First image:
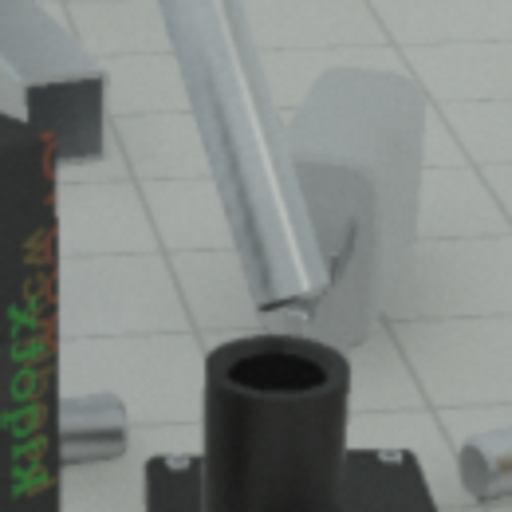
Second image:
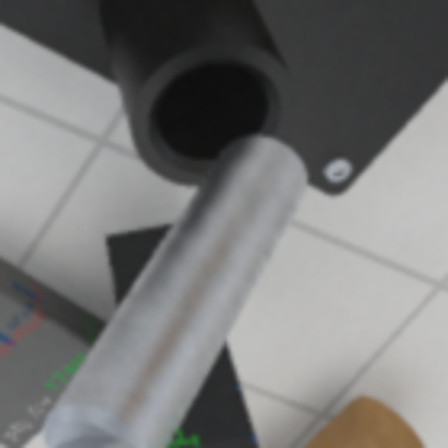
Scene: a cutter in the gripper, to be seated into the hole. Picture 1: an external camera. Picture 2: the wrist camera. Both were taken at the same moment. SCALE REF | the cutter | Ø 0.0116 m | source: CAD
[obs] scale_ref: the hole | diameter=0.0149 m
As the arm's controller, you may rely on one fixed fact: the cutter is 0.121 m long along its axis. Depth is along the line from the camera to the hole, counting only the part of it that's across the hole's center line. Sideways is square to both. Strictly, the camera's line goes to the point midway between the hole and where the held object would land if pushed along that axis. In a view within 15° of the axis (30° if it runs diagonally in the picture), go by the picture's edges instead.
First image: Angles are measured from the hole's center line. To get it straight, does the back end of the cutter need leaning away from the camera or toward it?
Toward the camera
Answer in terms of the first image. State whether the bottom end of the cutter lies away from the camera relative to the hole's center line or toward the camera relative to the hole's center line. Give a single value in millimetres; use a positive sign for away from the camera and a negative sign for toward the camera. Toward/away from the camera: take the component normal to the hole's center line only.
-3.6
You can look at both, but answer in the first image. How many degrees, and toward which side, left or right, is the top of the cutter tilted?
20.5 degrees, left
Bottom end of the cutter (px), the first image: [294, 302]
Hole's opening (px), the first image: [277, 366]
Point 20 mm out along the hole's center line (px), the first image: [283, 241]
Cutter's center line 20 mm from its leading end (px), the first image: [252, 168]
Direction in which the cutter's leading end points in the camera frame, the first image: [0.31, 0.92, 0.25]
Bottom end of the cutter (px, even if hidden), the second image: [264, 171]
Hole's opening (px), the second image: [214, 118]
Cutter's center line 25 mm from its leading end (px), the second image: [195, 285]
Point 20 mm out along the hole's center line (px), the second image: [245, 202]
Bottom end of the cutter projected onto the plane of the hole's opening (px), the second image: [244, 122]
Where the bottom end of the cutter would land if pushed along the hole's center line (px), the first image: [290, 377]
